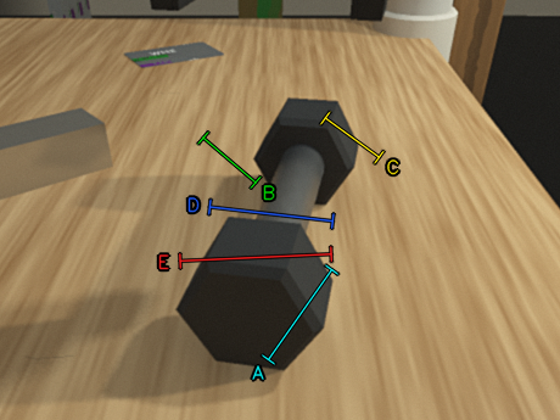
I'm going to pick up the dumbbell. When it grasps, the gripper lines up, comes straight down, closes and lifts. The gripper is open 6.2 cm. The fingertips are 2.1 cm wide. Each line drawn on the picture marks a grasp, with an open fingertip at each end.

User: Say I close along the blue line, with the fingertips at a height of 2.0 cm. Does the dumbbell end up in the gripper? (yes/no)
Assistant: yes
